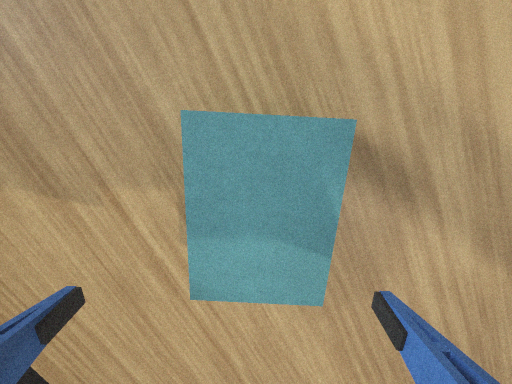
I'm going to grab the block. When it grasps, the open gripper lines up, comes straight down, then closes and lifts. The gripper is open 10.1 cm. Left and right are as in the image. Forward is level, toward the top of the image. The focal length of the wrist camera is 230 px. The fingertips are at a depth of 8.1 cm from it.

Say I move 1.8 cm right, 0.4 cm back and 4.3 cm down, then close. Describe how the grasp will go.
It's held firmly, and lifts cleanly.

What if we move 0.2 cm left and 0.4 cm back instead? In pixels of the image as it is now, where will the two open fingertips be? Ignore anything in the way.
[81, 303] and [363, 308]

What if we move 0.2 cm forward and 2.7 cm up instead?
[1, 371] and [427, 379]

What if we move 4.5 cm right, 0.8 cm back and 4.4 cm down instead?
[229, 246] and [415, 249]

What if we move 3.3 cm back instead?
[104, 361] and [358, 366]

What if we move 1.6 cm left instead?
[40, 293] and [327, 298]

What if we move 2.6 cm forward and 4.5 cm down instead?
[136, 185] and [338, 187]

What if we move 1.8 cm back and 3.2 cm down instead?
[137, 276] and [336, 279]

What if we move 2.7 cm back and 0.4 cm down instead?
[107, 340] and [356, 345]
